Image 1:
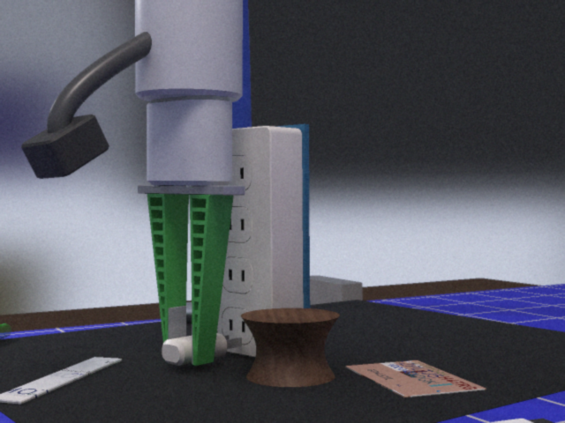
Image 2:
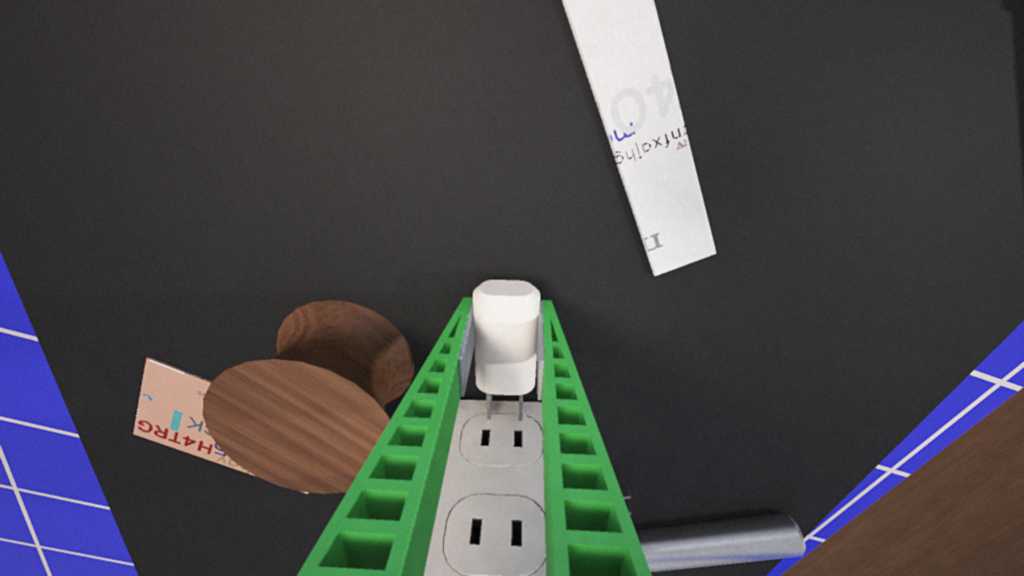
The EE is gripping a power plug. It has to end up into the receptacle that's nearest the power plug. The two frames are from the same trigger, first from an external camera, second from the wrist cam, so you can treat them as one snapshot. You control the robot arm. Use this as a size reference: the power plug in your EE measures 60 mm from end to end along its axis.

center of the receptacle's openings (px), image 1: (237, 325)
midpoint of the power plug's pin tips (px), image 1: (235, 340)
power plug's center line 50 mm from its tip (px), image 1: (181, 350)
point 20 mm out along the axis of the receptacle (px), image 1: (216, 329)
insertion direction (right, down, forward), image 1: [0.68, -0.03, 0.73]
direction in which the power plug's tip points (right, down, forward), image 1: [0.68, -0.03, 0.73]
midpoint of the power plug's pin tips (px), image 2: (505, 415)
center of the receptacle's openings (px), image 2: (501, 438)
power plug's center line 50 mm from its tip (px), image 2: (506, 312)
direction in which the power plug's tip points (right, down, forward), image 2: [-0.02, 0.87, 0.49]
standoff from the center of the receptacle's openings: 1 mm
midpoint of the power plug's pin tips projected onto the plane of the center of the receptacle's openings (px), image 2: (505, 417)
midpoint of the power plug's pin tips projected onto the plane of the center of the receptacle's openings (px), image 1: (236, 340)

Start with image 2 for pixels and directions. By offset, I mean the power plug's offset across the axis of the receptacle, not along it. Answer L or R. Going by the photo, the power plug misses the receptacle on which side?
R

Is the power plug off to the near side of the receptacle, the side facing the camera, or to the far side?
far

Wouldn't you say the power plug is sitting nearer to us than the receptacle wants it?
No

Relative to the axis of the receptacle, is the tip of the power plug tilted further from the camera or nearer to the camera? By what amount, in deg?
0°

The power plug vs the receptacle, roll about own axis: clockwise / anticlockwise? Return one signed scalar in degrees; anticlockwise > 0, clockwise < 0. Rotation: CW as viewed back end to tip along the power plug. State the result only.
-1
